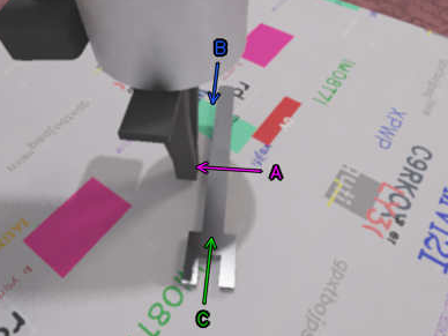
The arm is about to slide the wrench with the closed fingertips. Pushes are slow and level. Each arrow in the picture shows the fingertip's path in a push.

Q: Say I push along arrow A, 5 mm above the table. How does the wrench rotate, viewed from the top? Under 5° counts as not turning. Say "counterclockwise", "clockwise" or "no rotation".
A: counterclockwise
